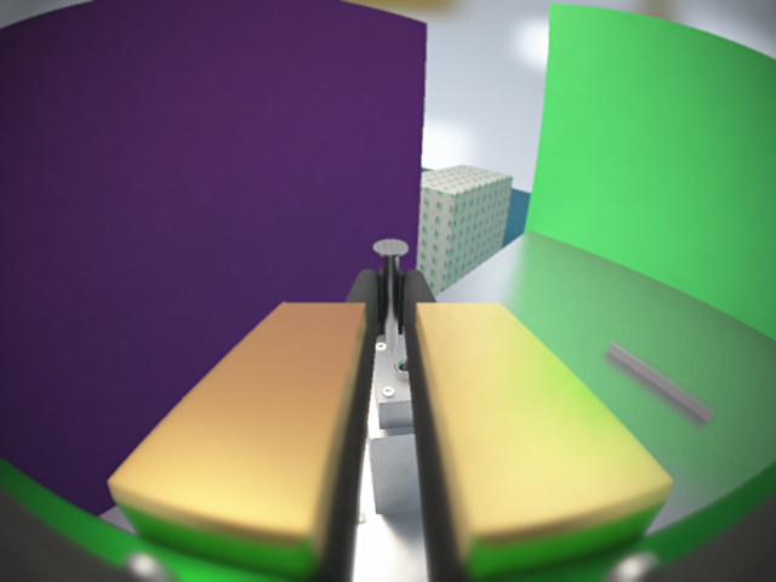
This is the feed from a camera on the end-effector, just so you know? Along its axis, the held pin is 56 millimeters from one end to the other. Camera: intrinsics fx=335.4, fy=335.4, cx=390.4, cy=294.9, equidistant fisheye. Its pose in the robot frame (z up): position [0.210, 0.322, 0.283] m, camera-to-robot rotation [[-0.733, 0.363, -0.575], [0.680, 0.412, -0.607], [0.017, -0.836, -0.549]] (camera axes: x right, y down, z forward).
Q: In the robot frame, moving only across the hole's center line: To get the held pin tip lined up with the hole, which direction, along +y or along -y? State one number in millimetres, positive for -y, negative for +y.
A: 1.3

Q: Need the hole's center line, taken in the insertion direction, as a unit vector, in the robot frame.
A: [0.00, 0.00, -1.00]

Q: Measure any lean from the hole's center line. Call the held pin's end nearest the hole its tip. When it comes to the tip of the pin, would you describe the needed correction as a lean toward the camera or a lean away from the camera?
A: Toward

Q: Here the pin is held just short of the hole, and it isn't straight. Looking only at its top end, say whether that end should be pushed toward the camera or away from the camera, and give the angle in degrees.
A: Away from the camera, 2°

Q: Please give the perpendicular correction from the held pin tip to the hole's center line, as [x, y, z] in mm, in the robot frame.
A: [-11.9, -1.3, 0.0]

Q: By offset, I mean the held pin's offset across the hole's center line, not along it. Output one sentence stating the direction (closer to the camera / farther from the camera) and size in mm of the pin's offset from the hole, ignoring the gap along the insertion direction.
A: The pin is 9.5 mm closer to the camera.

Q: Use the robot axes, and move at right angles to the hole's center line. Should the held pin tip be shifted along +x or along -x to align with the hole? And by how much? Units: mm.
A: -x, 11.9 mm
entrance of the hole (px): (405, 365)
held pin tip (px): (391, 355)
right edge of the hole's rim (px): (412, 365)
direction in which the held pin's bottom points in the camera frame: [0.00, 0.82, 0.57]
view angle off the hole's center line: 45°
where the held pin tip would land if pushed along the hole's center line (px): (390, 378)
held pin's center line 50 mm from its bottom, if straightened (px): (393, 260)
